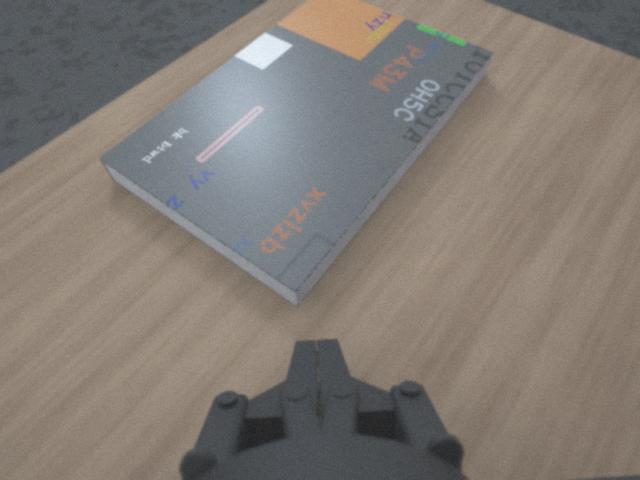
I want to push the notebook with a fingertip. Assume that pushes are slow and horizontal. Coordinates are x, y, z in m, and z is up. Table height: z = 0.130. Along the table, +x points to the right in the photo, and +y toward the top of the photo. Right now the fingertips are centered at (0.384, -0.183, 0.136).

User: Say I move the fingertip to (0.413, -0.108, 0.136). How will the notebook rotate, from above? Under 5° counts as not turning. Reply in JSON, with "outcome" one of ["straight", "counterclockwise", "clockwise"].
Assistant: {"outcome": "straight"}
